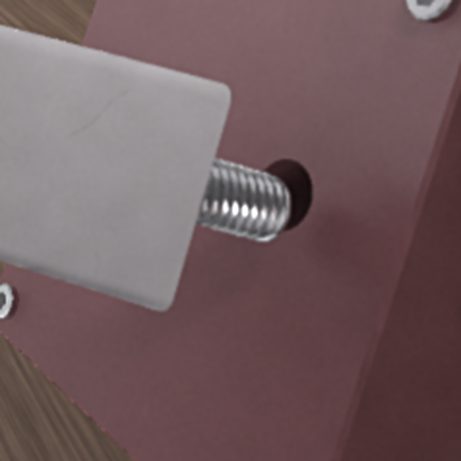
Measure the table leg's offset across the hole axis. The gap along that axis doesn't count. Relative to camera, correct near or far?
Far

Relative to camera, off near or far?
Near

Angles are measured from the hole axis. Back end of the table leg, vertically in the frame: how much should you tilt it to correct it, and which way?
3°, up

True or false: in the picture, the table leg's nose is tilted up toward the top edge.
True

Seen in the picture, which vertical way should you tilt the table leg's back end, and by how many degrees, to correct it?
Up, 3°

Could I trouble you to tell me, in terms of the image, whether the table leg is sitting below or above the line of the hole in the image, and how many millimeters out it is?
Below, 2.1 mm

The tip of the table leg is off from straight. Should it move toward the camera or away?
away

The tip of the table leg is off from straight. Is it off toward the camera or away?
toward
